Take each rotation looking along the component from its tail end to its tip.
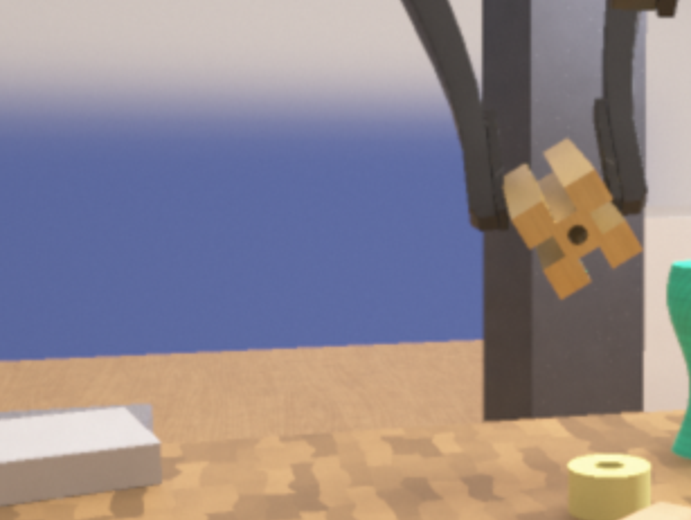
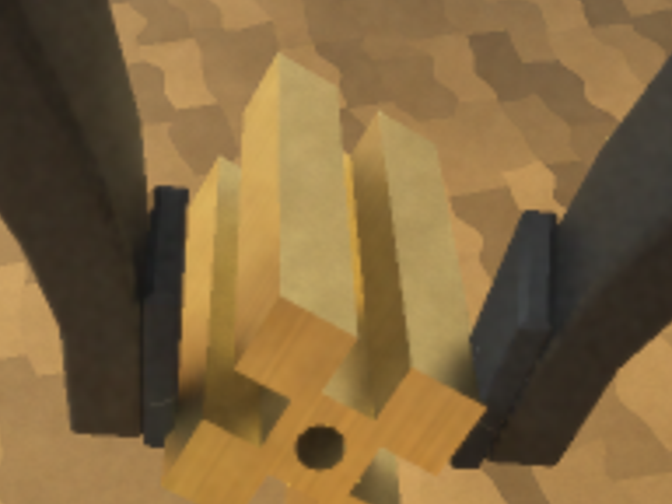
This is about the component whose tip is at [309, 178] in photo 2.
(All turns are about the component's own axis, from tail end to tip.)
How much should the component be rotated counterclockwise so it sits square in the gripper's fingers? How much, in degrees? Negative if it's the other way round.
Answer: 25
